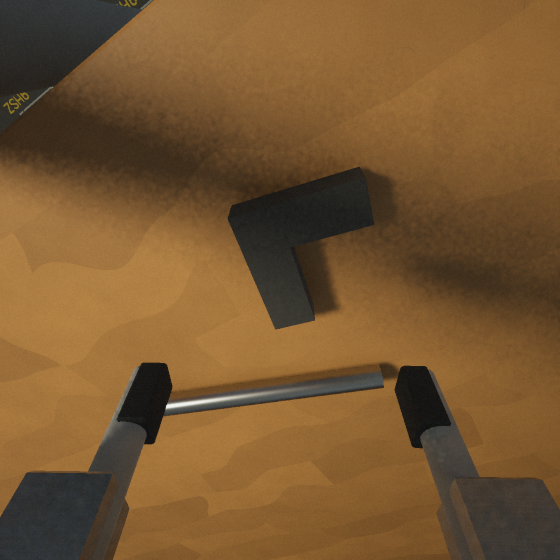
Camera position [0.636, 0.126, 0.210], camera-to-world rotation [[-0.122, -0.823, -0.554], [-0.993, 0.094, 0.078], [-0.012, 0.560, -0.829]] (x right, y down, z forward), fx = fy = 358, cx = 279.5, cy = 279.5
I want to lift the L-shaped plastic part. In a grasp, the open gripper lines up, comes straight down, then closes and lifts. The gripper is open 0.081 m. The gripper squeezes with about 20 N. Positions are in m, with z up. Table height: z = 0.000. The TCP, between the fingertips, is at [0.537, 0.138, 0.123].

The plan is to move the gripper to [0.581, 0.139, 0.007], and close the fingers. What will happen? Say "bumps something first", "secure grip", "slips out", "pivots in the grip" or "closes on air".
bumps something first

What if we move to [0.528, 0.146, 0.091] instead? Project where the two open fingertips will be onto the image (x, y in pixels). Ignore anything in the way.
[178, 334] and [360, 336]
